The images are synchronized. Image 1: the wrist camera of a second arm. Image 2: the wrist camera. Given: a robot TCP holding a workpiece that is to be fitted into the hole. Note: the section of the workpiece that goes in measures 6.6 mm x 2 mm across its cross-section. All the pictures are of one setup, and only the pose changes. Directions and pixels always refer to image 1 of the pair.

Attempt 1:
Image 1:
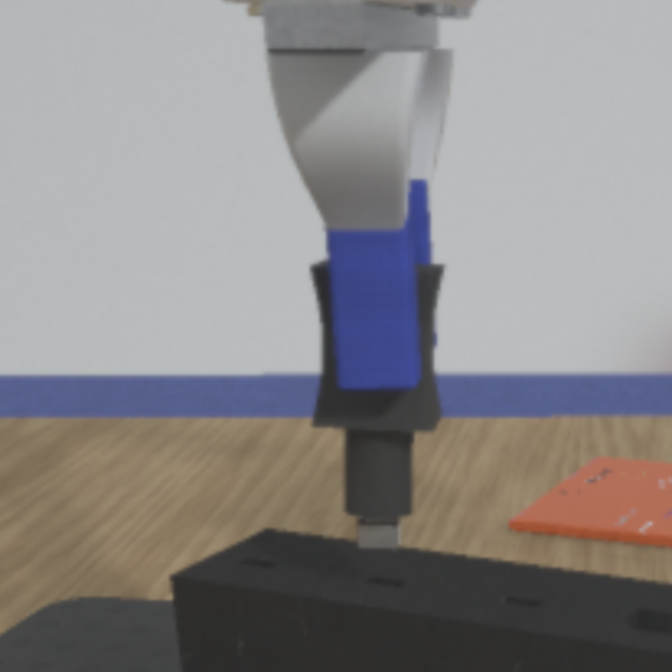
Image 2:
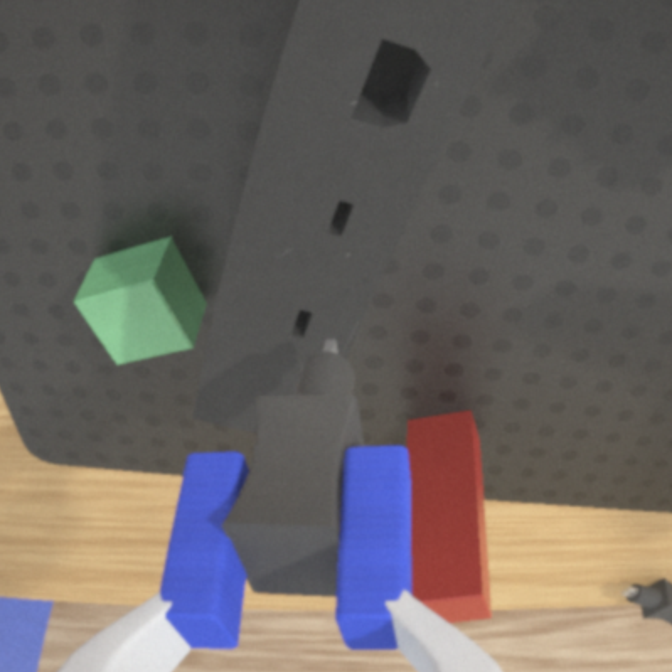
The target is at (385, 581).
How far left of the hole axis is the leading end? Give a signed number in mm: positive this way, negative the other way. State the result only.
0.8

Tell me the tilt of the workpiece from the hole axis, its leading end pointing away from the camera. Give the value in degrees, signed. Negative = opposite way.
-3
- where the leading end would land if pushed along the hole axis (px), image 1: (381, 596)
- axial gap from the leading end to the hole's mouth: 8.7 mm

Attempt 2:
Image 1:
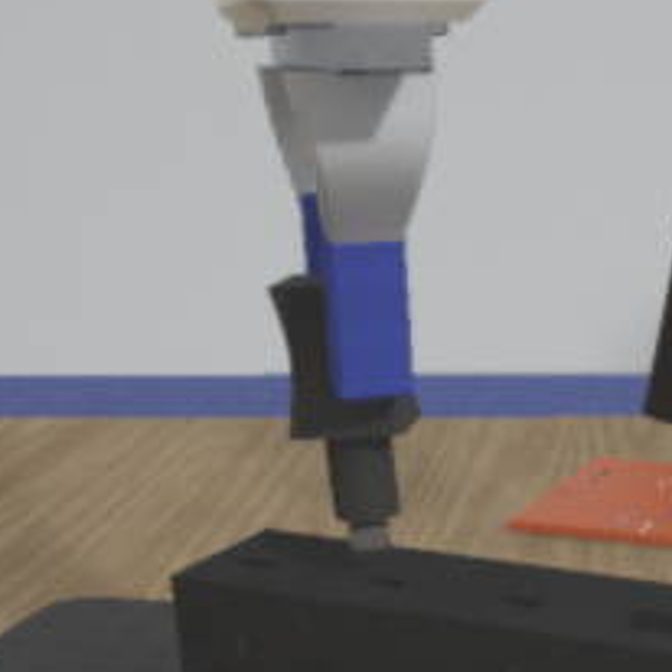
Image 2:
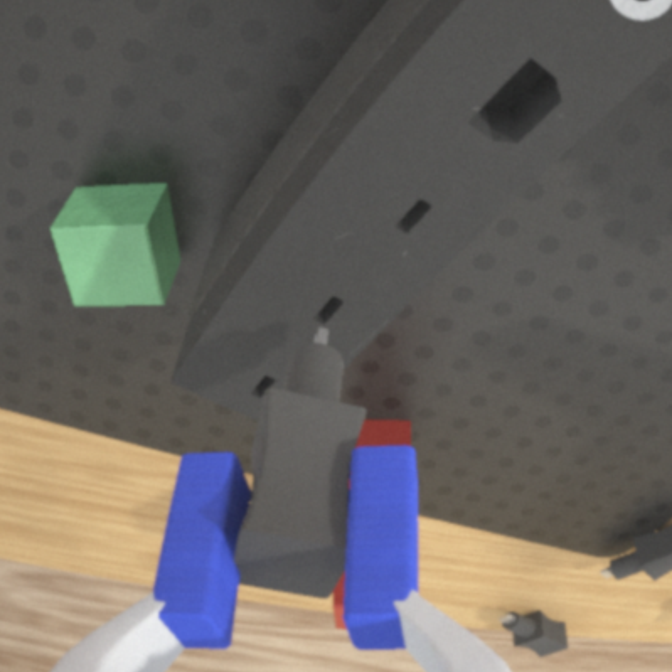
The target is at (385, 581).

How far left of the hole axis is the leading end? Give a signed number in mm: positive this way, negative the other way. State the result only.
1.9

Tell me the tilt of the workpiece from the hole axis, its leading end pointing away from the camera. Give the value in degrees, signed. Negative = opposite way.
-1
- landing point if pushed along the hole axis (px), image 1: (374, 580)
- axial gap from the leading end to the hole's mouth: 6.0 mm

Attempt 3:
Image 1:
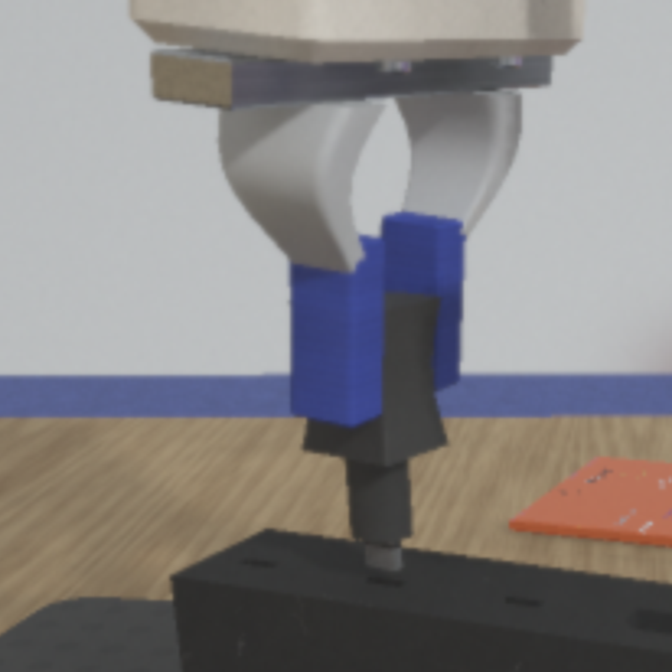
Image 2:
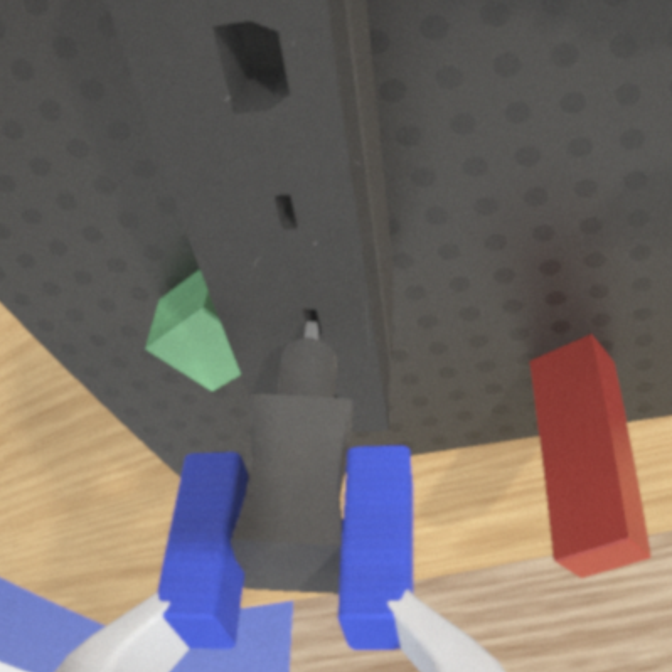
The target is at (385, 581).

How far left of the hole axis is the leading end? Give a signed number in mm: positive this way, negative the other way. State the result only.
0.0

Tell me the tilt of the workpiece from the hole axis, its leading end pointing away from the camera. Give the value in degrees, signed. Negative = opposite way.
0
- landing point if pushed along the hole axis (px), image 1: (385, 582)
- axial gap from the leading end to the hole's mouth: 2.8 mm

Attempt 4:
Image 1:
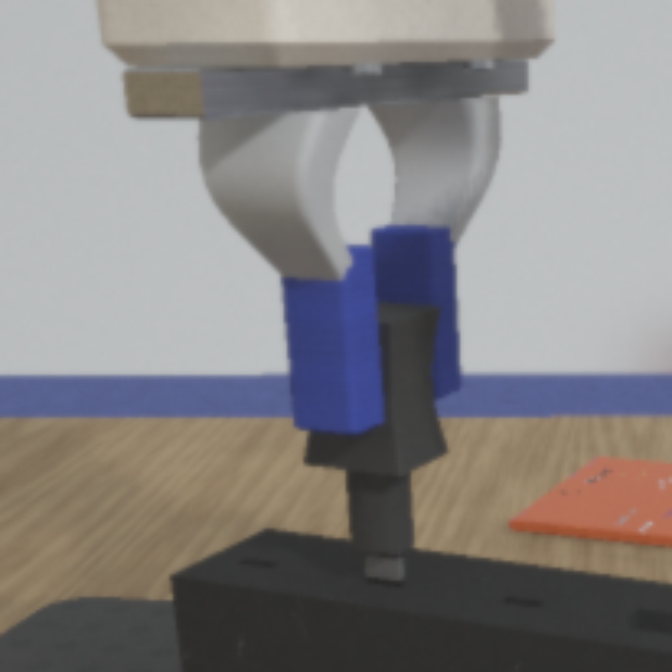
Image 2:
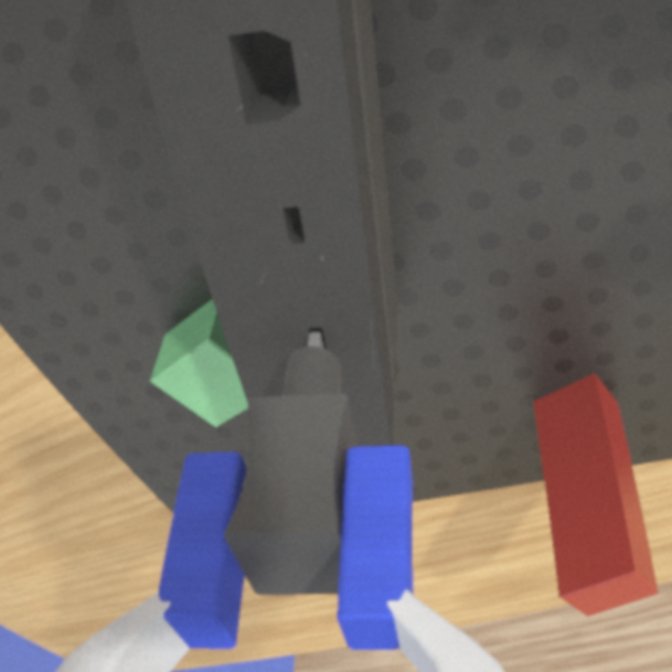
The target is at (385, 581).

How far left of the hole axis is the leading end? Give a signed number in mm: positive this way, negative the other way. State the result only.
0.0

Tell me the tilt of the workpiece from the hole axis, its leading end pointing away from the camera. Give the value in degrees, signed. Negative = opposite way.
0
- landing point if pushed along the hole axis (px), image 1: (385, 581)
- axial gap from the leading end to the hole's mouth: 0.9 mm

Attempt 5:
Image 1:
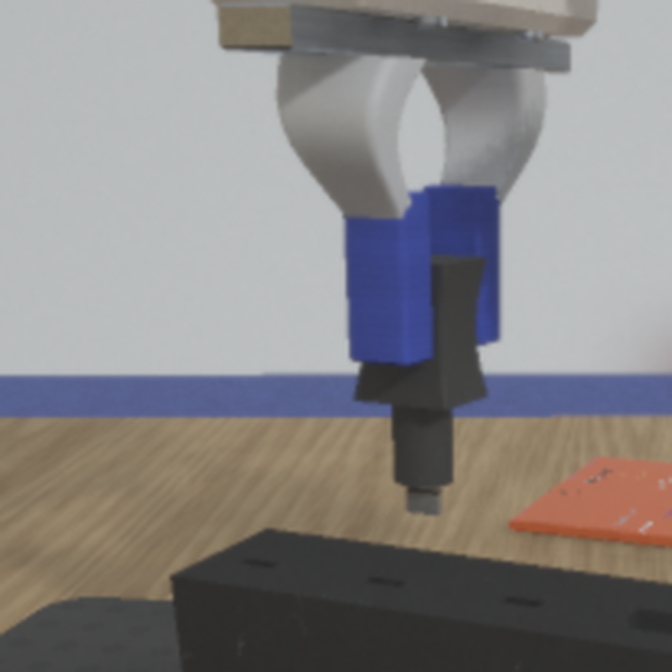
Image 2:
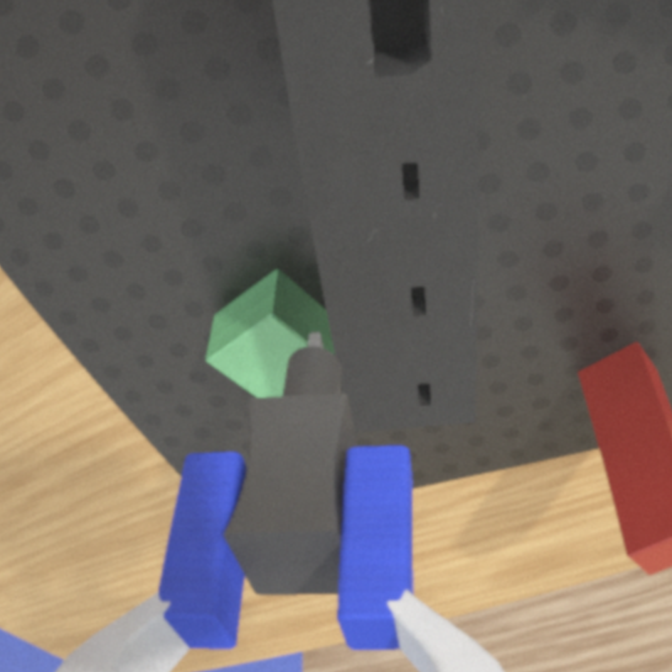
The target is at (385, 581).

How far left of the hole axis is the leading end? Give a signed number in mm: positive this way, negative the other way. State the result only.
-7.6

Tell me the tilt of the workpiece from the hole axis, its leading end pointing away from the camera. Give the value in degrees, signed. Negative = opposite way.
-3
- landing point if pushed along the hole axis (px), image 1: (426, 546)
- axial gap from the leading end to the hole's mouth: 6.3 mm

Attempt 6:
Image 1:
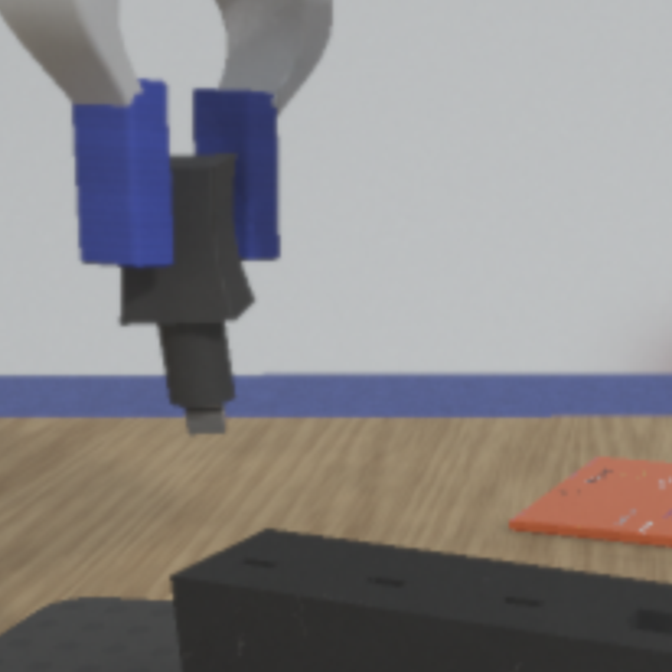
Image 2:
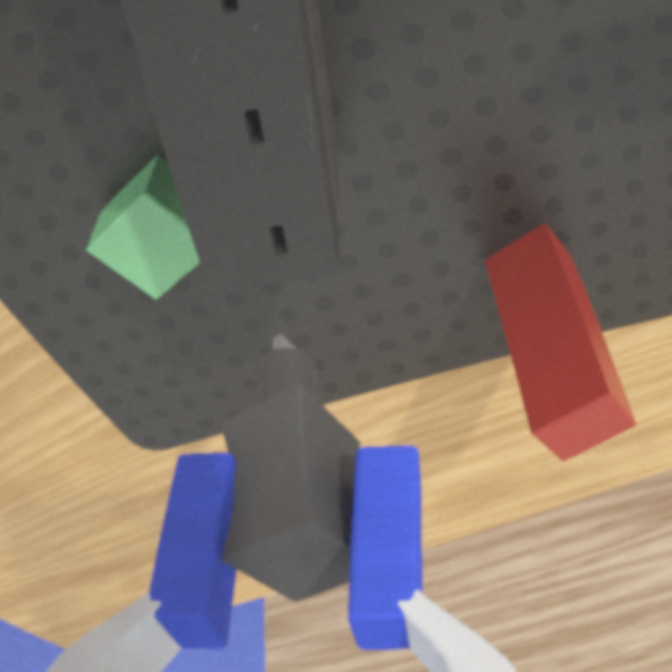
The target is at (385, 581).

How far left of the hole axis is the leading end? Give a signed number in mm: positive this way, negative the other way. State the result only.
27.4

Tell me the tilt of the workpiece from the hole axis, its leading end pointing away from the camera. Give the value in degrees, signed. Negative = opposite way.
3
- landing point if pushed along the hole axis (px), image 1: (222, 559)
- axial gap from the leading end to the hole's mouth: 23.3 mm
